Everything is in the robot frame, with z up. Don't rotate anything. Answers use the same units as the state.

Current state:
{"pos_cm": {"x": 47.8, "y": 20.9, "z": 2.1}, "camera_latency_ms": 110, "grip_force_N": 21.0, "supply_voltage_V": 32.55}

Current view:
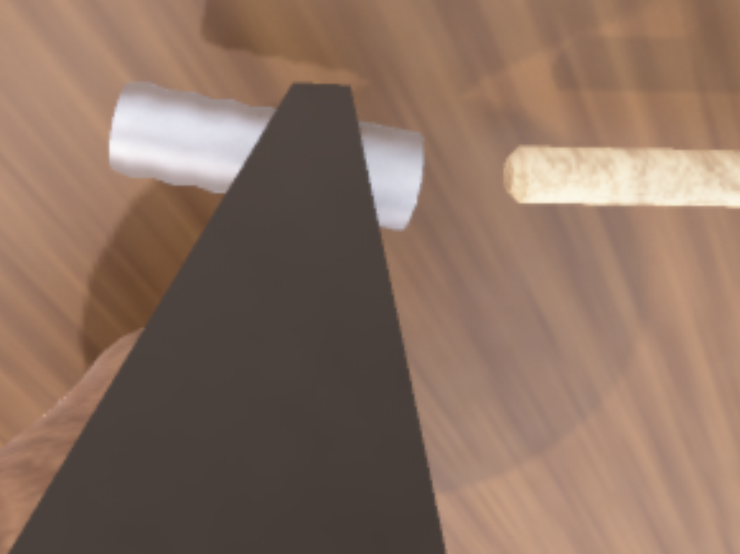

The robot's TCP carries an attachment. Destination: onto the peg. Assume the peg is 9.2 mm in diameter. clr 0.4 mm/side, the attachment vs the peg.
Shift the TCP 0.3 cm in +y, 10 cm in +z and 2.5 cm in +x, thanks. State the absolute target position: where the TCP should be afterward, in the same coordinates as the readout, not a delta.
{"x": 50.3, "y": 21.2, "z": 12.1}

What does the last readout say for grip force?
21.0 N
